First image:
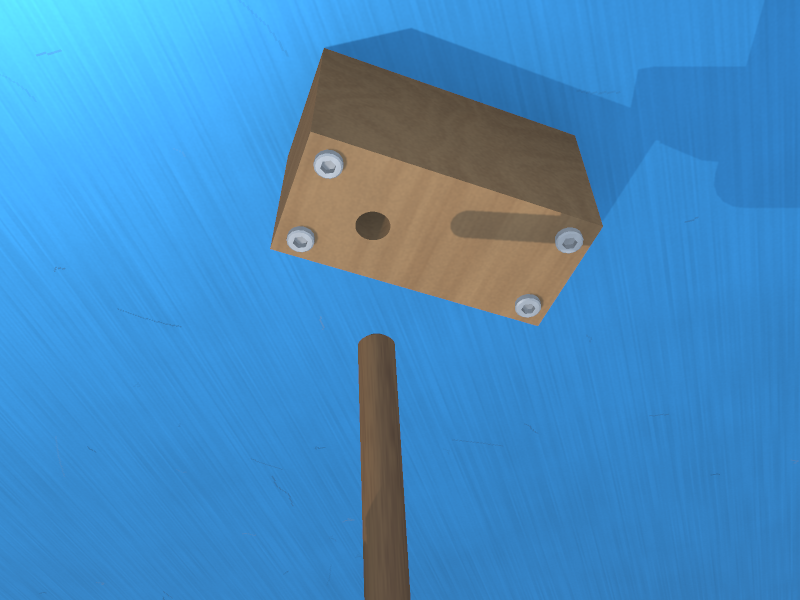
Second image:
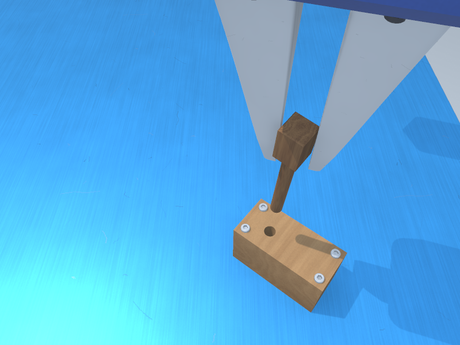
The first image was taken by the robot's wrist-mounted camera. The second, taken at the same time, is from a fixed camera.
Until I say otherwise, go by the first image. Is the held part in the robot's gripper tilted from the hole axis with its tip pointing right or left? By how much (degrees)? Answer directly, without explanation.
3.4 degrees left

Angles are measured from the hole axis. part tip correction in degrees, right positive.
3.4

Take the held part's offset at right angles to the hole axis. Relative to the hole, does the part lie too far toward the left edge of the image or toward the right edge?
It lies too far toward the right edge.

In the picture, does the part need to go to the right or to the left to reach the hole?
It needs to go to the left.

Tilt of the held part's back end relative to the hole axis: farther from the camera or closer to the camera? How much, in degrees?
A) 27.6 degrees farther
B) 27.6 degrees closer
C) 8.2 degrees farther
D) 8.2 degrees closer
C

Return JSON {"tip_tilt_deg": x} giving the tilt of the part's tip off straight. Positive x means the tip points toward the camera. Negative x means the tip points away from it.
{"tip_tilt_deg": 8.2}

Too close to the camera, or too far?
Too far.

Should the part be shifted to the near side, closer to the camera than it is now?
Yes
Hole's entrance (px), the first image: (372, 226)
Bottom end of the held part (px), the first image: (376, 342)
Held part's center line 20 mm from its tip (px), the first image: (380, 433)
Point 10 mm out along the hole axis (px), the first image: (371, 254)
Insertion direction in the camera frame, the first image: [0.00, -0.65, 0.76]
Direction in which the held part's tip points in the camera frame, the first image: [-0.05, -0.76, 0.65]
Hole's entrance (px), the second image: (269, 231)
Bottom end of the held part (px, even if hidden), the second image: (276, 207)
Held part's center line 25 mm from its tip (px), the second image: (281, 188)
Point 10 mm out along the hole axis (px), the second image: (271, 223)
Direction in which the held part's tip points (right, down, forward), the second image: [-0.01, 0.48, 0.88]
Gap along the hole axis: 33.2 mm
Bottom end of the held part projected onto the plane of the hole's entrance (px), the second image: (270, 235)
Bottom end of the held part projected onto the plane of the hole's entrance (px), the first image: (379, 236)

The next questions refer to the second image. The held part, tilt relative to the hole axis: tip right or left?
Left
